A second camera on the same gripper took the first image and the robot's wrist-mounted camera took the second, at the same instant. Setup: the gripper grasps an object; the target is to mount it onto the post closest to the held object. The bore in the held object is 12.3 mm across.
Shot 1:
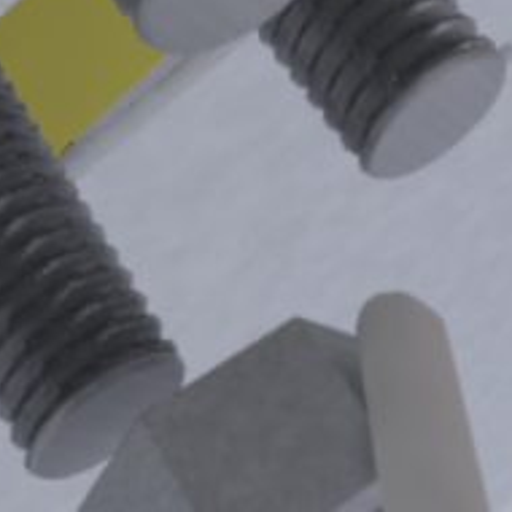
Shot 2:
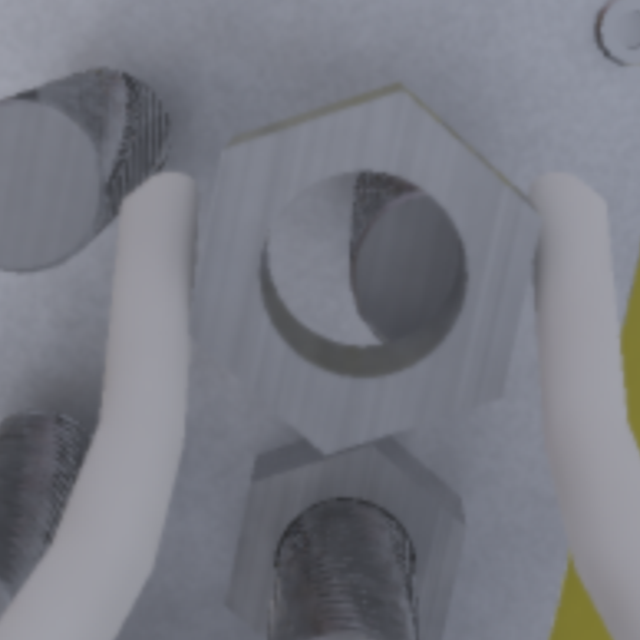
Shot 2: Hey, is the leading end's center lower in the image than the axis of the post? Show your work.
Leading end at (363, 251), post at (436, 275)
Gap along the axis ≈ 4.4 mm
Pushed straight on, it lands at (363, 242)
Its miss has a component of 33.4 px toward the top of the picture
Scale that way ≈ 14.91 px/mm
Offset = 33.4 / 14.91 = 2.2 mm
Final answer: no
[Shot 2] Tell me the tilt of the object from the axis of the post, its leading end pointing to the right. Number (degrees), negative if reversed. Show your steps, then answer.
Leading end at (363, 251)
10 mm back along its center line: (363, 274)
If it were straight, that would be at (363, 274)
The difference has a component of 0.0 px to the right
At about 16.88 px/mm, that's 0.0 / 16.88 = 0.0 mm
Its back end leans asin(0.0 / 10) = 0° that way
Final answer: 0
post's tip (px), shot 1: (111, 422)
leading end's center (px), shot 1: (216, 427)
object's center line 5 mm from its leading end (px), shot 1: (261, 499)
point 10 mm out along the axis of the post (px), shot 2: (442, 300)
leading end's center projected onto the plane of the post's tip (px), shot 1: (180, 368)
